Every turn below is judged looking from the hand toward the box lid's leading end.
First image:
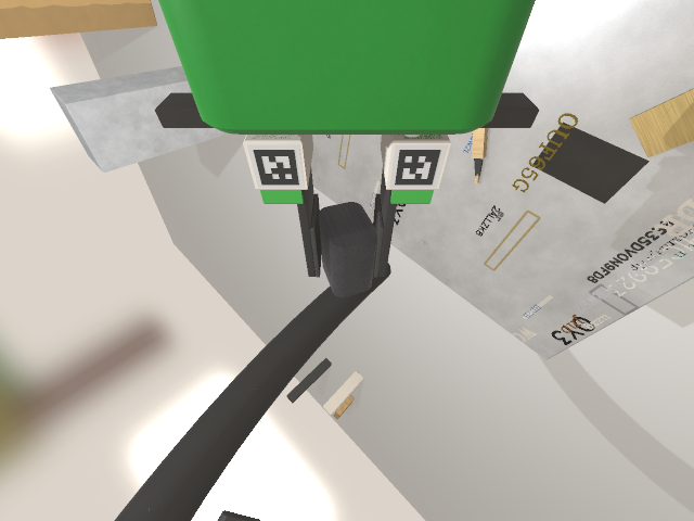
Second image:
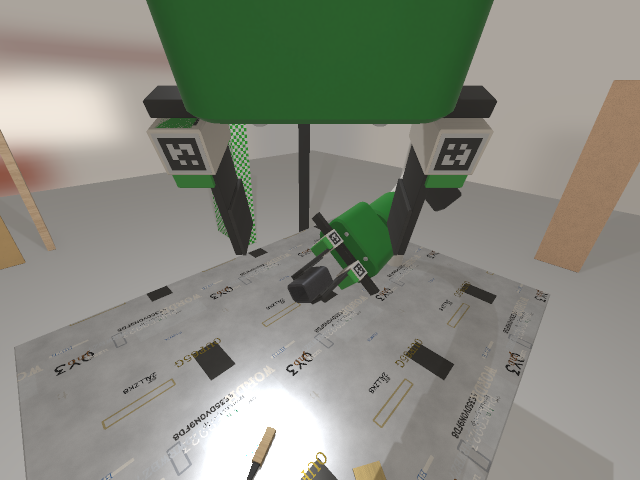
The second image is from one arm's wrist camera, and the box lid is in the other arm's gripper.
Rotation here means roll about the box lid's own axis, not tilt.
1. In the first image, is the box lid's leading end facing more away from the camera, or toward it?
away
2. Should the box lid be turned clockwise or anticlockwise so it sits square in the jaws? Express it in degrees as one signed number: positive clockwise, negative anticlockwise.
+19.4
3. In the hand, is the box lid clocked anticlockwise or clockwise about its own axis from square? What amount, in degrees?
anticlockwise, 19.4°
